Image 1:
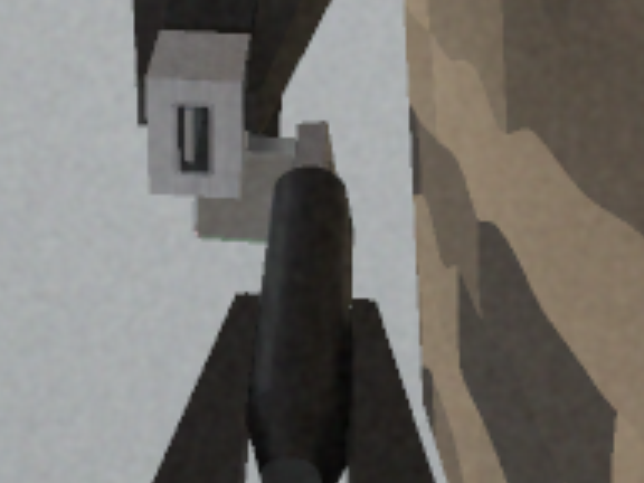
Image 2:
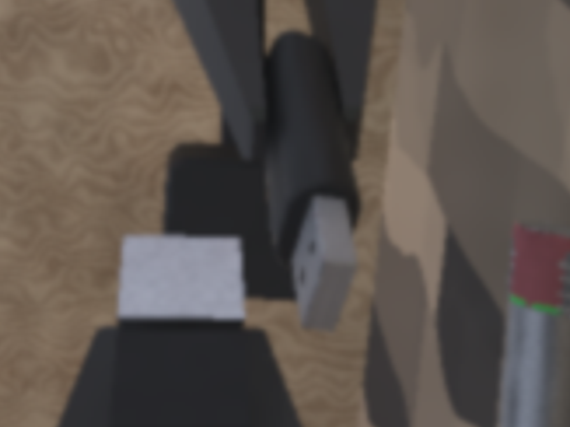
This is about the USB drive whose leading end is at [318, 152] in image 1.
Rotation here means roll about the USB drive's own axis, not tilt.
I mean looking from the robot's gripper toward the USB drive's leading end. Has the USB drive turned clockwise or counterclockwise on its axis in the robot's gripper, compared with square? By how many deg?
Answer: counterclockwise, 10.8°
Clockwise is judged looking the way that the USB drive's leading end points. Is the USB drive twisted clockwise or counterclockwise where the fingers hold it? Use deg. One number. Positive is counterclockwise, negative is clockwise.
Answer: 10.8
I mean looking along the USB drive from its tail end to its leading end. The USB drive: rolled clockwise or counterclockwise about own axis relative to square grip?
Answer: counterclockwise
